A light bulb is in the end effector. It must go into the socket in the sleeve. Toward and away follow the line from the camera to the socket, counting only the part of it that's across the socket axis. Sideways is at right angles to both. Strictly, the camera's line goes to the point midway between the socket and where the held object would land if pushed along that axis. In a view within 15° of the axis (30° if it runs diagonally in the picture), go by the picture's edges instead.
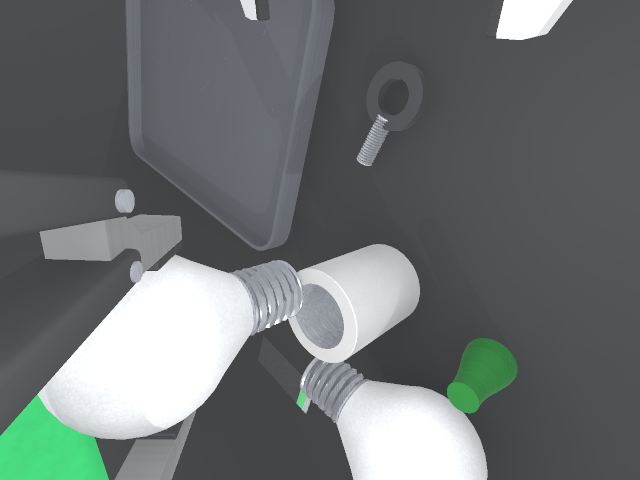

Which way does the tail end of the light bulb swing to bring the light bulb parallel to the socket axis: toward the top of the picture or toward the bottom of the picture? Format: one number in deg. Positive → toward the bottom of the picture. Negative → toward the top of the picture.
+1.4
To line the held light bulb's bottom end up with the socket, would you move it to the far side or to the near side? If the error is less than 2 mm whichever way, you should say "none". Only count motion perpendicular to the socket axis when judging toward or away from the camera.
near side
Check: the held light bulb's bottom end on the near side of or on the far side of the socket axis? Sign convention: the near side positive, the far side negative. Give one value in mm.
-11.7
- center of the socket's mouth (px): [317, 316]
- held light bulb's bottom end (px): [284, 288]
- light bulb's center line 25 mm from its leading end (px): [235, 305]
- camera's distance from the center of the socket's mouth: 14.4 cm
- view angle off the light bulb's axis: 52.7 deg
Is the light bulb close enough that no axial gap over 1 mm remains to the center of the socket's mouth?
yes
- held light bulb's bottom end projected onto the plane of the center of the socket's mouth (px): [286, 287]
